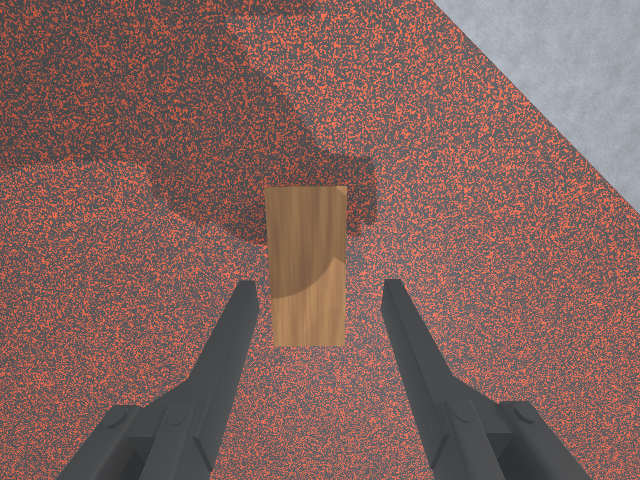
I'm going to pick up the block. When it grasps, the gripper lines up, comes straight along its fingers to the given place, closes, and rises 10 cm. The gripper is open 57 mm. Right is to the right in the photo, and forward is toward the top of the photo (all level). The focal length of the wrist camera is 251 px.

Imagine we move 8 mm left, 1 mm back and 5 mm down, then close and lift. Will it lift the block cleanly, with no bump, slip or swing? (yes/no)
no
